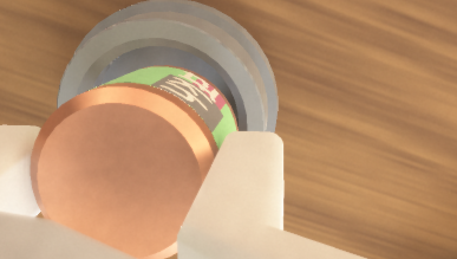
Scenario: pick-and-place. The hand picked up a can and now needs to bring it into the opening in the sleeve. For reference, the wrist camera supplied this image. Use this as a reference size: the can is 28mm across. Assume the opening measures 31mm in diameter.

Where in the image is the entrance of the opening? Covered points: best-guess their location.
(161, 123)

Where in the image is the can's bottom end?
(169, 133)

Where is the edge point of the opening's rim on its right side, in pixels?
(237, 122)

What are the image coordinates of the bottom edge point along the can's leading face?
(173, 190)

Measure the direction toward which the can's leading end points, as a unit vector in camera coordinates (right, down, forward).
[-0.01, -0.22, 0.98]

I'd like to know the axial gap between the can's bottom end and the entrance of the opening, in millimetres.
3 mm

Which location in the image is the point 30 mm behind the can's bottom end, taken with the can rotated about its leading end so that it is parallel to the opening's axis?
(124, 205)

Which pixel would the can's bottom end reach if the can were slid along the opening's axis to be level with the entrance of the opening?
(173, 129)

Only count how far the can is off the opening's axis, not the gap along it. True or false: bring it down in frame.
False

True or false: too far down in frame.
True

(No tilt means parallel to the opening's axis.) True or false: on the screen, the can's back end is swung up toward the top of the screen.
True

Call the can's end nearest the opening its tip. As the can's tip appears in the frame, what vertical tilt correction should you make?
Tip tilted up

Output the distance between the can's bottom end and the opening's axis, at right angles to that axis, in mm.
3 mm
